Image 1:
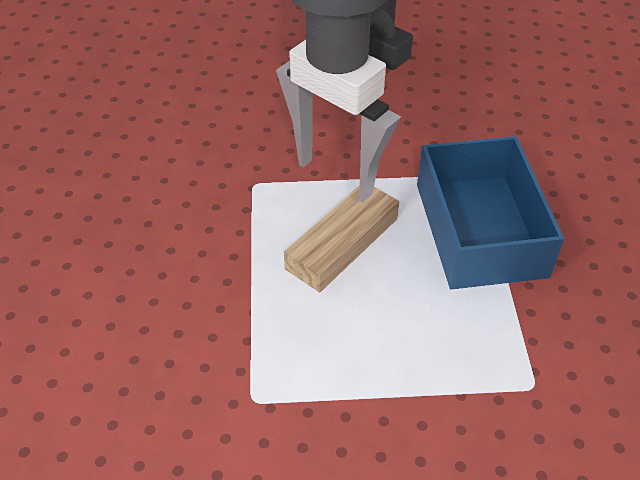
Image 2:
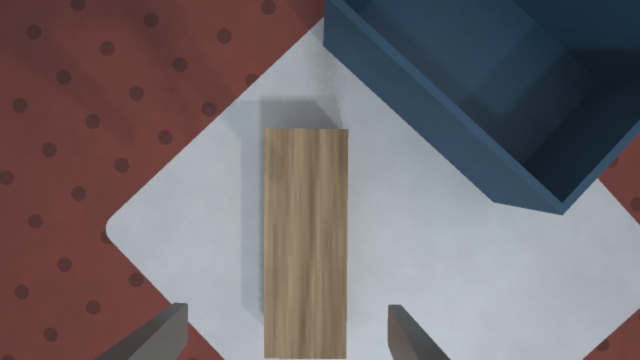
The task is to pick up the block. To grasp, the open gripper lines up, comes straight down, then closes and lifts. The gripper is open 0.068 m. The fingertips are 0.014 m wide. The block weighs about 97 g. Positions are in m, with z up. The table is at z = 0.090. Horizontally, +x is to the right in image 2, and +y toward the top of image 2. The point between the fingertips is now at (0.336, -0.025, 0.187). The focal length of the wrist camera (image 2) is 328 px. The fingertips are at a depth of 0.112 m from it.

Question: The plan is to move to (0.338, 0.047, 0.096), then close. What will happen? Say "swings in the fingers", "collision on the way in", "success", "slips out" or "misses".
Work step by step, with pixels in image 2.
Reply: Open fingertips: (248, 136) and (360, 137)
Their height above the table: 0.006 m
Way in: clear.
The fingers overlap it by 0.021 m from their tips.
Width at the pads: 0.045 m
Once gripped, the pads press on it head-on.
Weight: about 97 g
Center of mass: (306, 239), 0.062 m horizontally from the middle of where it's gripped
The pads can hold that.
Answer: success

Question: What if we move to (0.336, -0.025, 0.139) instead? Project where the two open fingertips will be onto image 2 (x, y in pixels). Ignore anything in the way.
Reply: (227, 275) and (367, 276)

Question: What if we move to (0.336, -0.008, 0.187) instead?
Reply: (187, 271) and (387, 273)
